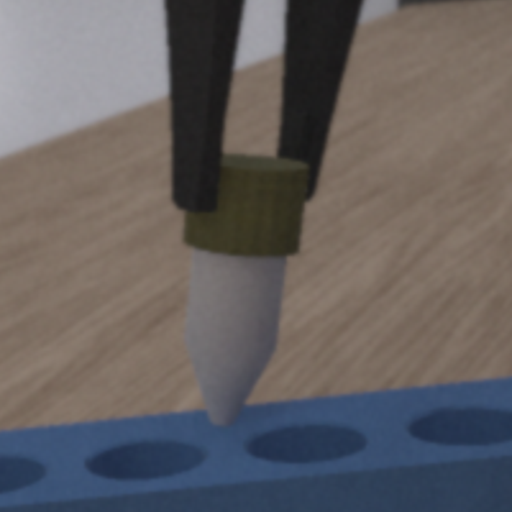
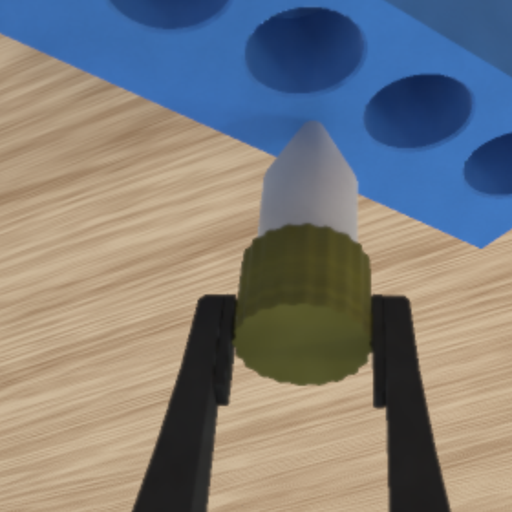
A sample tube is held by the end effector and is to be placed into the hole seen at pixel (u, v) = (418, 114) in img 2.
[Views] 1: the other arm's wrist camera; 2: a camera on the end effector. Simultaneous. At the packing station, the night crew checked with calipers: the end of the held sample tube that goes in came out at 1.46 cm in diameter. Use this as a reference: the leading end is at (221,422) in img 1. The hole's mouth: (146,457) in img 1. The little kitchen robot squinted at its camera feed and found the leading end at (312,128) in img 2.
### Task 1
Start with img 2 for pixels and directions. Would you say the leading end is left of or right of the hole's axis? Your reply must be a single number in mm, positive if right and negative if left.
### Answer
-17.4
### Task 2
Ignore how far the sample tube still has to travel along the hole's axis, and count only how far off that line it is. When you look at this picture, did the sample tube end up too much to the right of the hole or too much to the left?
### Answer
left
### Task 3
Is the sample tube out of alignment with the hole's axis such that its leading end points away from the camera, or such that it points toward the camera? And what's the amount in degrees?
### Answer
Away, 8°
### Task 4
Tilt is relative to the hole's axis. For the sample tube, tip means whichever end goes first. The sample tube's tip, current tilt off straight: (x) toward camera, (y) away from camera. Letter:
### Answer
y
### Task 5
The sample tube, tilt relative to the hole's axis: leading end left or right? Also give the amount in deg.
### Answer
Right, 7°
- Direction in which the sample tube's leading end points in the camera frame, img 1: [-0.06, 0.97, 0.25]
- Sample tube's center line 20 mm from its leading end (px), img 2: (308,219)
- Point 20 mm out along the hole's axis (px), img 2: (443,212)
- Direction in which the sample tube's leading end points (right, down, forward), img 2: [0.06, -0.65, 0.75]
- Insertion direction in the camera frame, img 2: [-0.09, -0.73, 0.67]
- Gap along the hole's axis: 0.5 mm
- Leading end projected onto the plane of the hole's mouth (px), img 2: (312,126)
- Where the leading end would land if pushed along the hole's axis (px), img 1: (222,425)
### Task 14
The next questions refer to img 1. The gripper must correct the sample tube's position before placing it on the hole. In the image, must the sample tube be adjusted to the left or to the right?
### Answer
To the left
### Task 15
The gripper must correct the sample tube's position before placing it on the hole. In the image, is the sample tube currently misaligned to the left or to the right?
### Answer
To the right
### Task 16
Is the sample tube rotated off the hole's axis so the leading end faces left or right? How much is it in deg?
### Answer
Left, 11°
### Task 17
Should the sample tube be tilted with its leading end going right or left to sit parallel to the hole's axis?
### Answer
Right
